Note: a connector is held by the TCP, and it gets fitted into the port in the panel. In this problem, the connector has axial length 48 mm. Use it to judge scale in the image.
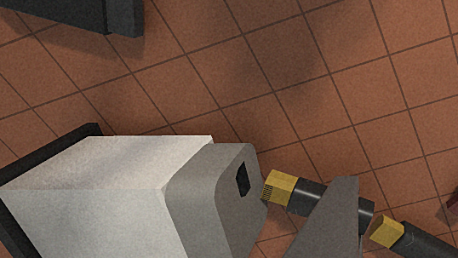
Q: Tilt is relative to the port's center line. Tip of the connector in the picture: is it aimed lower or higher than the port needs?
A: higher
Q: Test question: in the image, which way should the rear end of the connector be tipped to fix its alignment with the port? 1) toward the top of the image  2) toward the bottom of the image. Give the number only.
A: 1
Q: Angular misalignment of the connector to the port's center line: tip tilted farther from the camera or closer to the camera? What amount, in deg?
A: 13.9° closer
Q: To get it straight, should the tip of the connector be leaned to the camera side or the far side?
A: Lean it 13.9° to the far side.
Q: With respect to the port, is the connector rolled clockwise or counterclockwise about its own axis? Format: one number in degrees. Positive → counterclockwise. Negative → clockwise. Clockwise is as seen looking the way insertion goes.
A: 0.6
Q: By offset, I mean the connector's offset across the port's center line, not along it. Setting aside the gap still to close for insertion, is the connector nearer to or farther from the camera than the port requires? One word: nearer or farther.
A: farther
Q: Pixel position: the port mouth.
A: (243,181)
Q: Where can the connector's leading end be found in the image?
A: (265,184)
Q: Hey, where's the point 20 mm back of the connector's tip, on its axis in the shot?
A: (309,199)
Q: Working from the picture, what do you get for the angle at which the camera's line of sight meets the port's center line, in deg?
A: 63.8
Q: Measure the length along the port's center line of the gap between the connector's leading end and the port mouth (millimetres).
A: 3
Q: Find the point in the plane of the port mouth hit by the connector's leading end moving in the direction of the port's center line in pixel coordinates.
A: (259,185)
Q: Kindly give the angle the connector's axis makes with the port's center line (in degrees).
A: 22.9
